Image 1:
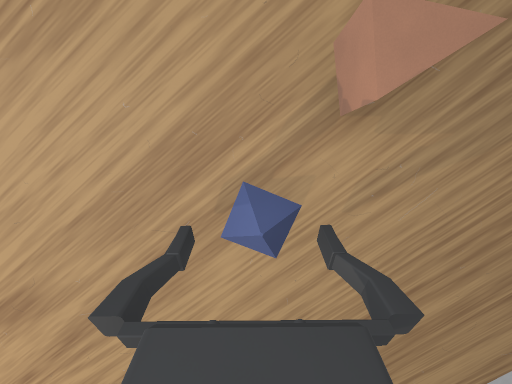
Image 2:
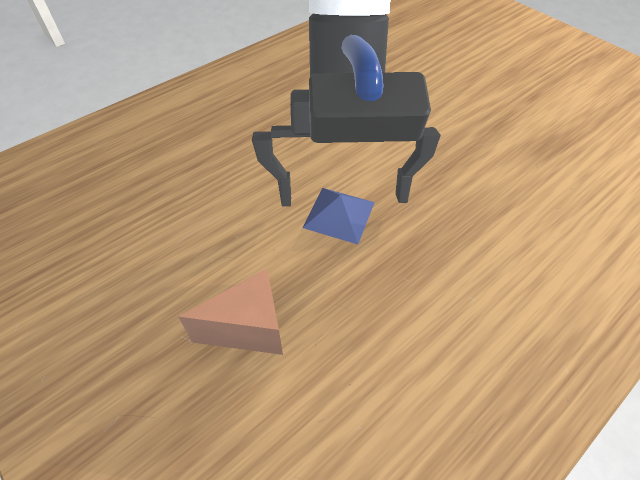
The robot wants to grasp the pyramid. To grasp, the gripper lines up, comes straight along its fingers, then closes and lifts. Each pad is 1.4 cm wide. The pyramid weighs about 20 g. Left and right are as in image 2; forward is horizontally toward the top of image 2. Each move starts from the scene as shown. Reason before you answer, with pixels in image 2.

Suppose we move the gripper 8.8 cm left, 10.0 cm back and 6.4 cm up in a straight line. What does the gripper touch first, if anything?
Path of the gripper's tip: (344, 200) to (209, 253)
Height above the table: 1.6 cm to 7.9 cm
Nothing is in the way.
Answer: Nothing

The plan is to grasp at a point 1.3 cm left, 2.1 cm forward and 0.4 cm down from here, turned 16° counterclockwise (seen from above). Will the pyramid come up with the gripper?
Open fingertips: (279, 197) and (376, 174)
Their height above the table: 1.2 cm
Way in: clear.
Between the pads: nothing. They close 0.2 cm short of it.
Answer: No
